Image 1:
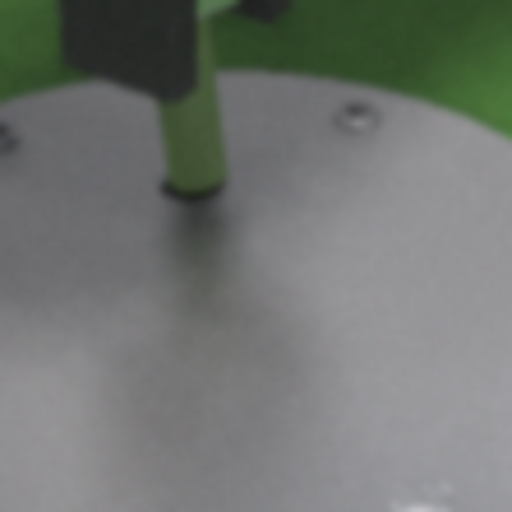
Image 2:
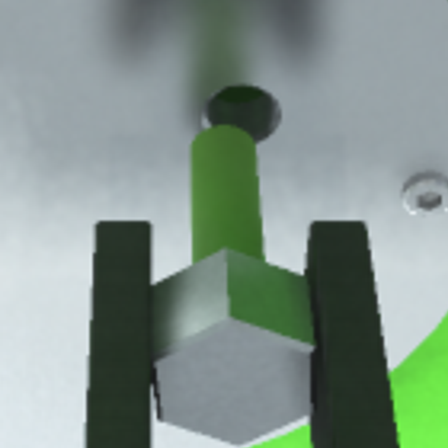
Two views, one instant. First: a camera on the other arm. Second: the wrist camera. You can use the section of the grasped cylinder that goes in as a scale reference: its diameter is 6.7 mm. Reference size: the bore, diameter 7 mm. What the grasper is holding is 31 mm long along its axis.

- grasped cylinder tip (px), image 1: (198, 174)
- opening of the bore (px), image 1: (191, 181)
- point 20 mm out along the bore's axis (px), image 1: (178, 25)
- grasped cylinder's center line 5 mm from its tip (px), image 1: (192, 135)
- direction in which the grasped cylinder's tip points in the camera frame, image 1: [0.02, 0.79, 0.61]
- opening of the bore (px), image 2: (241, 115)
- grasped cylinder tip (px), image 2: (223, 151)
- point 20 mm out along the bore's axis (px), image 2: (250, 259)
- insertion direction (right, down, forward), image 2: [0.00, -0.62, 0.79]
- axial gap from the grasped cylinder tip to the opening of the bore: 2.8 mm
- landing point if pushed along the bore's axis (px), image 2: (222, 133)
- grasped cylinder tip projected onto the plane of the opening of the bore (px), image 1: (199, 195)
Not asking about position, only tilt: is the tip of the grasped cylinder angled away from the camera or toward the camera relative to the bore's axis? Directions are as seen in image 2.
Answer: away
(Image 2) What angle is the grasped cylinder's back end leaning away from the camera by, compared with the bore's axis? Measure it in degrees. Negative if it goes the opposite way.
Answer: -3
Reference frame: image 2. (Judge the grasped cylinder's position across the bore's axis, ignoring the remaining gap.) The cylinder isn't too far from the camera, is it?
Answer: Yes, it is.
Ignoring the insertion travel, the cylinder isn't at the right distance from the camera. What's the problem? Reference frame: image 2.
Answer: It's too far from the camera.
